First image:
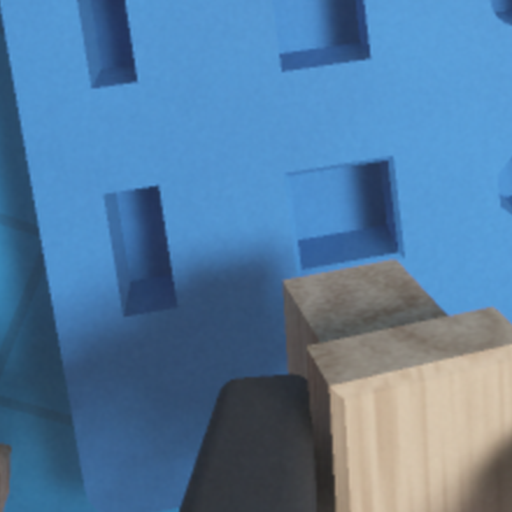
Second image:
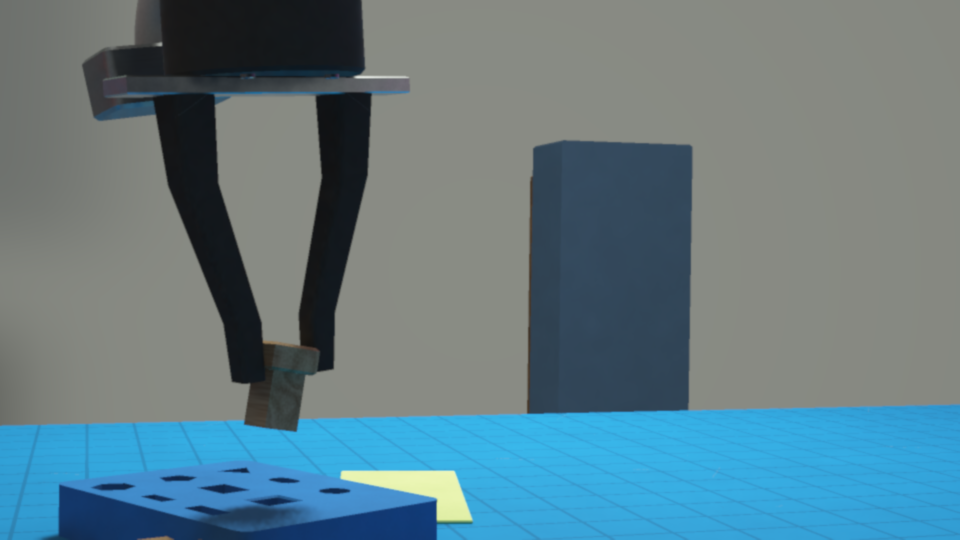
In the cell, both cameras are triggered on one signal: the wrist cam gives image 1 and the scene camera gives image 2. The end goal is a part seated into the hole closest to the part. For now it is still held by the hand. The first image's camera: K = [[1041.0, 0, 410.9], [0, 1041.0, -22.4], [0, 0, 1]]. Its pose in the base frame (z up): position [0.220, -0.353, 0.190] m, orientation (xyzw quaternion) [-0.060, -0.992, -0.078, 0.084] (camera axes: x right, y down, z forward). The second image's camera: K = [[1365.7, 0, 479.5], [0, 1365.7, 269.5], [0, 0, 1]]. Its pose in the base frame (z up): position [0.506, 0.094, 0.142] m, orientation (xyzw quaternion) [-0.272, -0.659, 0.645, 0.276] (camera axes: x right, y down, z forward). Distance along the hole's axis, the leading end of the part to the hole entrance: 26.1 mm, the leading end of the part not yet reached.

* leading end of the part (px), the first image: (343, 325)
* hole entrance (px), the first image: (345, 216)
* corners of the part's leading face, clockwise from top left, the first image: (282, 280), (395, 258), (400, 367), (289, 393)
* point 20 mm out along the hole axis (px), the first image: (364, 277)
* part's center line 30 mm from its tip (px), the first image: (441, 467)
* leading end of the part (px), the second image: (270, 428)
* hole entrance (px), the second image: (273, 500)
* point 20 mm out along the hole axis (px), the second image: (274, 444)
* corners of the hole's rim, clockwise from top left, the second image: (245, 499), (277, 495), (301, 500), (269, 505)
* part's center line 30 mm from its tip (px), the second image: (283, 344)
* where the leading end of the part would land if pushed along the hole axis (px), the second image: (269, 502)
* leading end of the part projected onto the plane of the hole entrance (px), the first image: (322, 237)
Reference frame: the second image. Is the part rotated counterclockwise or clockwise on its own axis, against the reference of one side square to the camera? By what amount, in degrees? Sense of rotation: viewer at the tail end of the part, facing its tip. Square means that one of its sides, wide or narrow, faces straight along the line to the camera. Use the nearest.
counterclockwise, 34°
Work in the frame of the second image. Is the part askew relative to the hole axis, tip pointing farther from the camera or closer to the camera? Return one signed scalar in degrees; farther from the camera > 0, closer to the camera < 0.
-7
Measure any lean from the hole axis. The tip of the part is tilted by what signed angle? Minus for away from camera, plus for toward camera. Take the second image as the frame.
+7°
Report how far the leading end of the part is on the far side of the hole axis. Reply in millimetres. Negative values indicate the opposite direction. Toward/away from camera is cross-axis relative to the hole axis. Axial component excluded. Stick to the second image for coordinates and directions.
-4.1
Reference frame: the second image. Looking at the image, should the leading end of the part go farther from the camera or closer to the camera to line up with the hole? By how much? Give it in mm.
farther, 4.1 mm
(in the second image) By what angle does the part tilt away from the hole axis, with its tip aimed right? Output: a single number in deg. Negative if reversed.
-8
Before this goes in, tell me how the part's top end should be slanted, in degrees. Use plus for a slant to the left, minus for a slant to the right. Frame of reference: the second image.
+8°
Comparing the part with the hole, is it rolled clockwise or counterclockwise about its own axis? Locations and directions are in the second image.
clockwise
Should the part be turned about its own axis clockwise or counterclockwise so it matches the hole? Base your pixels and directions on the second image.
counterclockwise
